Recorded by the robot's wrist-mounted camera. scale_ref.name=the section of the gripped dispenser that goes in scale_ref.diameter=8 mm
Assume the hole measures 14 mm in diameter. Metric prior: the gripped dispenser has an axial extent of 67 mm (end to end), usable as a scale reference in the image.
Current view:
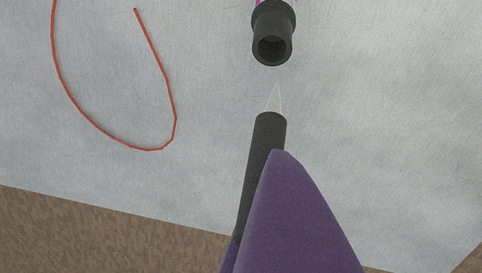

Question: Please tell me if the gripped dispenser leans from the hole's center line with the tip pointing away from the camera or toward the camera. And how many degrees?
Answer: toward, 9.0°
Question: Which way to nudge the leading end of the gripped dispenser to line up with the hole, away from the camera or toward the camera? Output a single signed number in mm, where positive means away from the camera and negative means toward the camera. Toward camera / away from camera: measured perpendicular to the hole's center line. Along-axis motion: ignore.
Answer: 3.8
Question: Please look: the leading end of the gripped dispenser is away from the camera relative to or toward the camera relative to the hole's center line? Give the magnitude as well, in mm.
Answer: toward, 3.8 mm
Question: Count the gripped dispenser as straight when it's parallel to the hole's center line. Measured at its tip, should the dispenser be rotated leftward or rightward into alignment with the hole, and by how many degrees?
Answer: Leftward, 4.7°
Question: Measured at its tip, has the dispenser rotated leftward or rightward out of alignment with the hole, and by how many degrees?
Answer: Rightward, 4.7°
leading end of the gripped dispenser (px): (277, 84)
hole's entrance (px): (272, 49)
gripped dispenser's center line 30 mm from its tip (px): (267, 143)
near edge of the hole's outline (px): (272, 35)
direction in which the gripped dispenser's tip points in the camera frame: [0.12, -0.77, 0.63]
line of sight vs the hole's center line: 30.2°
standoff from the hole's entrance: 33.1 mm
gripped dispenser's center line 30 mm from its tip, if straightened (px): (275, 135)
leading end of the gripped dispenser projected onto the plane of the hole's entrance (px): (278, 42)
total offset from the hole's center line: 4.7 mm
